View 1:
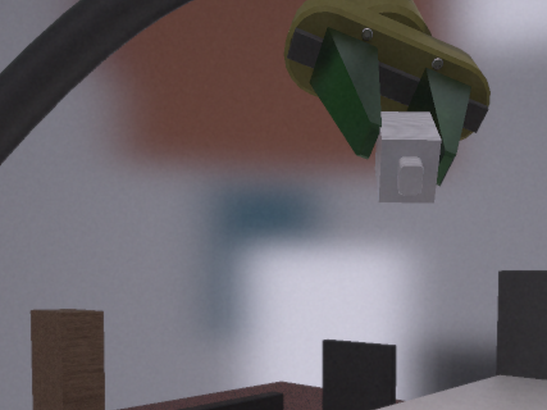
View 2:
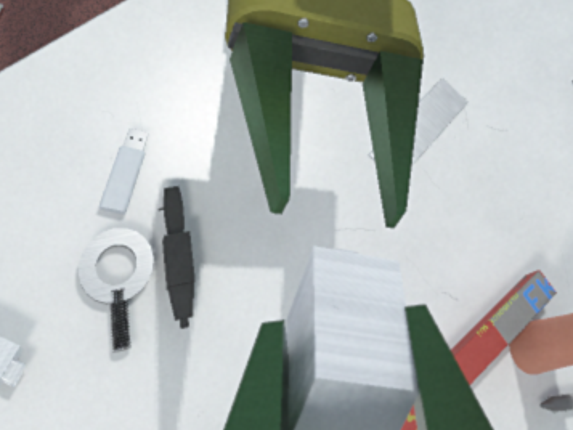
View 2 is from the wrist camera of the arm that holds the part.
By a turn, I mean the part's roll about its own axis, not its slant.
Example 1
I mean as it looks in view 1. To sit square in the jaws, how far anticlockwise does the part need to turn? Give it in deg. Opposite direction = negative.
-20

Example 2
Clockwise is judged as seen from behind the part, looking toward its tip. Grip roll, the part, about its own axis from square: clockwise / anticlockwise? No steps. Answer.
Clockwise

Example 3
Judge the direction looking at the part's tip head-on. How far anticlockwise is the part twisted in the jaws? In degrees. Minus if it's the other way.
20

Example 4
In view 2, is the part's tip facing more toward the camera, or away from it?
Away
